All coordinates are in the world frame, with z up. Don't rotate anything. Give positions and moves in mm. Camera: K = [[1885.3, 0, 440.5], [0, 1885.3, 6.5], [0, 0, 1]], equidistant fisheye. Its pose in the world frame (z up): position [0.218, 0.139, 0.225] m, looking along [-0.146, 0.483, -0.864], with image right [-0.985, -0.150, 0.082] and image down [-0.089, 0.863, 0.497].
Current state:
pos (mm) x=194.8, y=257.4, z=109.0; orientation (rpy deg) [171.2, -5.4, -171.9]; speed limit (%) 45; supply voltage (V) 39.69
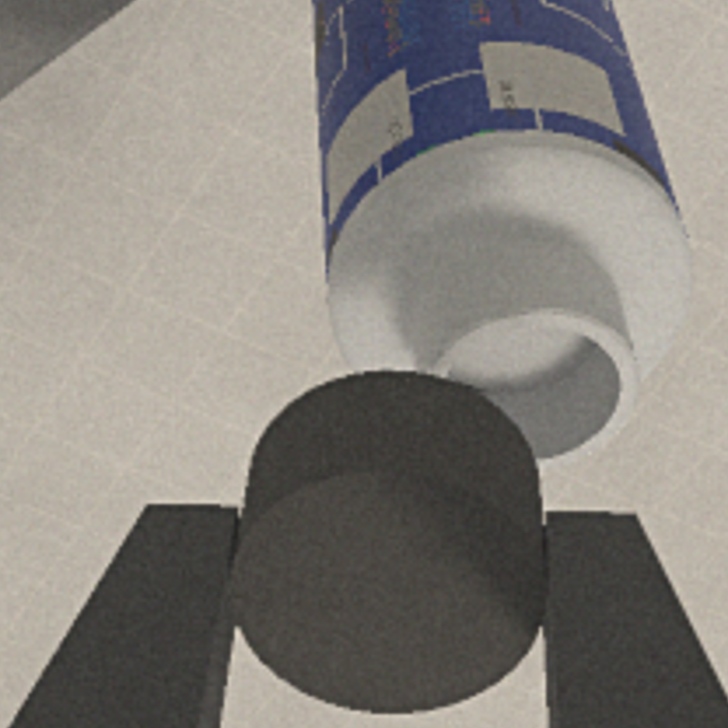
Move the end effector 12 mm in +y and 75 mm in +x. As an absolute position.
x=269.8, y=269.4, z=109.0

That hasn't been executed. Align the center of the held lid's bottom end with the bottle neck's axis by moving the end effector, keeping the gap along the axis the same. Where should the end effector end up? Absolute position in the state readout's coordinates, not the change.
x=178.6, y=263.0, z=109.0

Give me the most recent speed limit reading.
45%
